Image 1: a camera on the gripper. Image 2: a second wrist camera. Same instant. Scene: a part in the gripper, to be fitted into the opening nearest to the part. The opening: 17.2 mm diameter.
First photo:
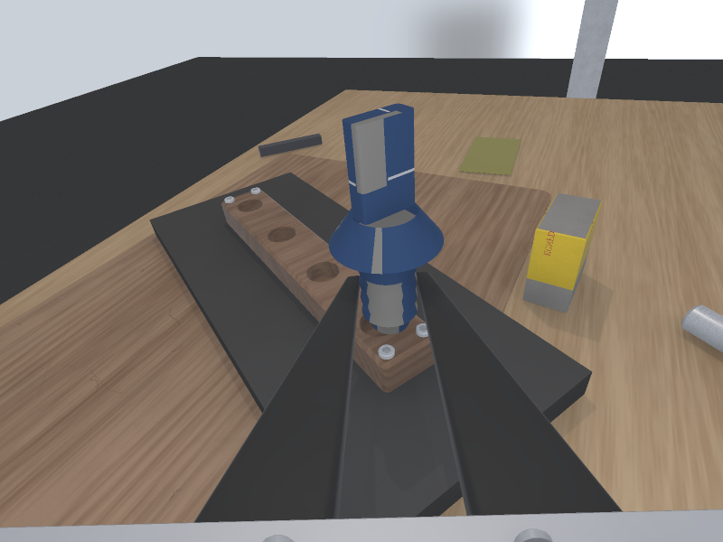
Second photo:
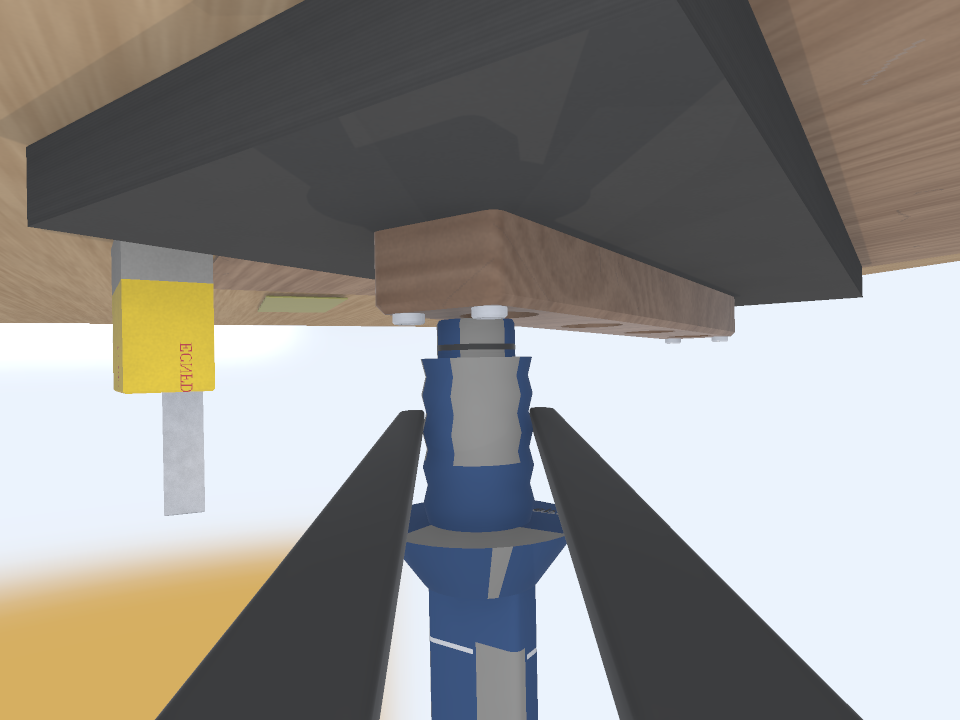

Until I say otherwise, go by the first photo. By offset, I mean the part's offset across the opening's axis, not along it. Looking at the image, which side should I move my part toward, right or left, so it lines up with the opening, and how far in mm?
Left, 5.1 mm
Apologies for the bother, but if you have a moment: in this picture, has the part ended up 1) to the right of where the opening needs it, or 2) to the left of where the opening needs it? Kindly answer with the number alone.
1
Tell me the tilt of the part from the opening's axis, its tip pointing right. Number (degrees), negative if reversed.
0
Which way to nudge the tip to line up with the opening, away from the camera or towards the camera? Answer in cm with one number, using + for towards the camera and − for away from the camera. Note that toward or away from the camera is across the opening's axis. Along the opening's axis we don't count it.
-0.11
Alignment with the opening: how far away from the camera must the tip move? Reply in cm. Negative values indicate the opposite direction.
0.11
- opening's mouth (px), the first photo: (378, 322)
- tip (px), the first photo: (390, 321)
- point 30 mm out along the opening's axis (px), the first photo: (374, 267)
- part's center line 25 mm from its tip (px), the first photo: (387, 275)
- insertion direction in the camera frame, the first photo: [0.08, 0.80, 0.60]
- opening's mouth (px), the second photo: (499, 315)
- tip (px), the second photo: (475, 320)
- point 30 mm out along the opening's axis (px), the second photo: (502, 455)
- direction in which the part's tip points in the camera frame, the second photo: [-0.02, -1.00, 0.00]
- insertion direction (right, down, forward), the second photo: [-0.02, -1.00, 0.01]
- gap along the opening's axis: 0.11 cm
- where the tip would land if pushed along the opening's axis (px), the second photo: (475, 315)
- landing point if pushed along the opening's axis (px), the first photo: (390, 323)
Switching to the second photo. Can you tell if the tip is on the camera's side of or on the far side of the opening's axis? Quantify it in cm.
0.12 cm to the camera's side
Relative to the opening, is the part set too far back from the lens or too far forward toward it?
Too far forward toward the lens, 1.2 mm.
